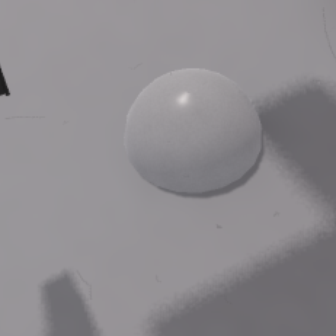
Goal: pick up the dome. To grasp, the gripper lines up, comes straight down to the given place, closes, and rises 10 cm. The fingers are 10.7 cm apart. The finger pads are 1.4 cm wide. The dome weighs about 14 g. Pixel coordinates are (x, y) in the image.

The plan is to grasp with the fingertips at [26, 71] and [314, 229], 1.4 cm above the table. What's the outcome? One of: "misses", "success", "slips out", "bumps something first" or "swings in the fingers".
slips out
